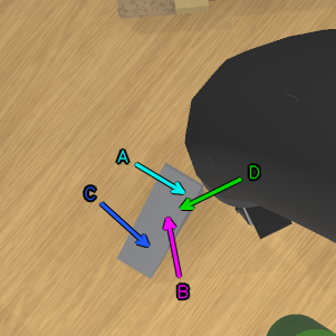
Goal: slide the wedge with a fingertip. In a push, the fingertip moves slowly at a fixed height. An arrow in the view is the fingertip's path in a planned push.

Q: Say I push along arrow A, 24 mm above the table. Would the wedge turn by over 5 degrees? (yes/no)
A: yes
